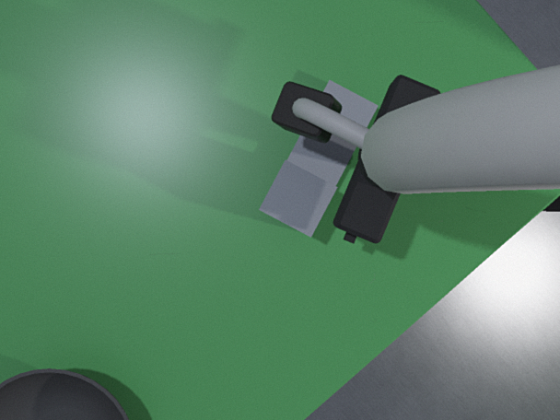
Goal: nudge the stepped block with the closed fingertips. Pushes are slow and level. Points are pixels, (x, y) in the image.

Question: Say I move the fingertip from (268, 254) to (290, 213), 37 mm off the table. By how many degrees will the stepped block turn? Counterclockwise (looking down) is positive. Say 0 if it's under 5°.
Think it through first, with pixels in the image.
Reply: In the image, it goes mostly up.
The center of mass is at (309, 177).
The push's line passes through the center of mass.
Pushing up, through the center of mass, slides it with almost no turn.
Answer: 0
